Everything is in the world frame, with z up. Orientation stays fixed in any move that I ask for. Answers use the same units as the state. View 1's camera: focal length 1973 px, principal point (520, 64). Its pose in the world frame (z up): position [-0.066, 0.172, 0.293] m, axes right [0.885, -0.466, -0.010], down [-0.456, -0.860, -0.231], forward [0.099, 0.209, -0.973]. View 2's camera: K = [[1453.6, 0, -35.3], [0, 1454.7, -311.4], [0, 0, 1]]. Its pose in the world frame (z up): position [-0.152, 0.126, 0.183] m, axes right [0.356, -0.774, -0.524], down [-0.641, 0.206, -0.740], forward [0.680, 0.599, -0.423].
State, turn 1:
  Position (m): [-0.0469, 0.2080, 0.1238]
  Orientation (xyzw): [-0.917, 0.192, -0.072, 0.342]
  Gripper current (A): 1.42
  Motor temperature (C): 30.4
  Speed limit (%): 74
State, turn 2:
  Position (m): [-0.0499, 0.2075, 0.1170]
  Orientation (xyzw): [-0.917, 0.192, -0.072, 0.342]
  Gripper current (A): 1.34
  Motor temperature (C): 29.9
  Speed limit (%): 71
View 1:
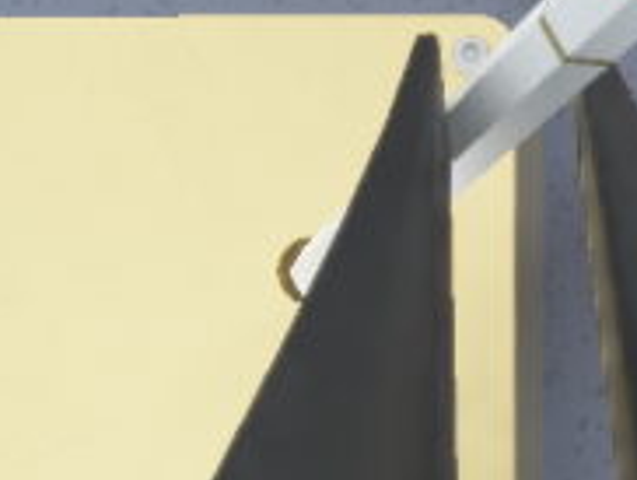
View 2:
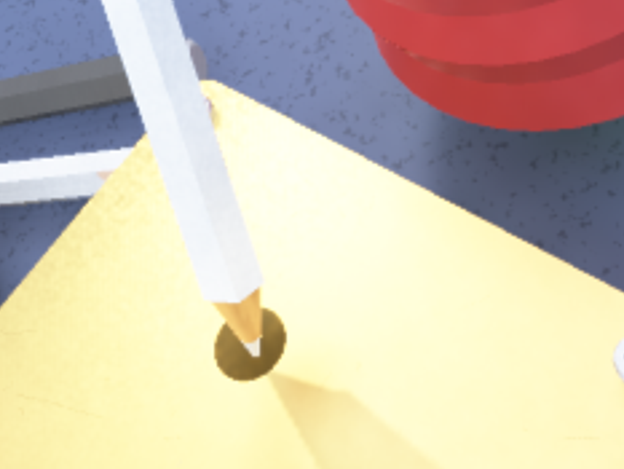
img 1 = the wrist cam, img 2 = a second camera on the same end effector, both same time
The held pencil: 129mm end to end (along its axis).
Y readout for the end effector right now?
0.2075

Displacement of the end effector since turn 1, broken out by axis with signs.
[-0.0030, -0.0005, -0.0068]

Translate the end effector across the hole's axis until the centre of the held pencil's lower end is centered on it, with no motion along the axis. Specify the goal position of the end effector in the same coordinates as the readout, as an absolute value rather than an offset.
[-0.0479, 0.2095, 0.1170]
